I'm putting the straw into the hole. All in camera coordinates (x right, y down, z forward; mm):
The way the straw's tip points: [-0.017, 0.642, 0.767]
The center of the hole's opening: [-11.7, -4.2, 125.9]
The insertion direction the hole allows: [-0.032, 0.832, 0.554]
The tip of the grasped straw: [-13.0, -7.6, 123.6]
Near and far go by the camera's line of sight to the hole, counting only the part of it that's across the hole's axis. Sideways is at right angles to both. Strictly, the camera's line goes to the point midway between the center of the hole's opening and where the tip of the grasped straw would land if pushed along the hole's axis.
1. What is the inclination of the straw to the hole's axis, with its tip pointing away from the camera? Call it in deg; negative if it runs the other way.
16

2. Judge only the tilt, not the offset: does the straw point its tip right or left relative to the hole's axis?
Right

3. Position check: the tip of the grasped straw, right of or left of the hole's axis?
Left
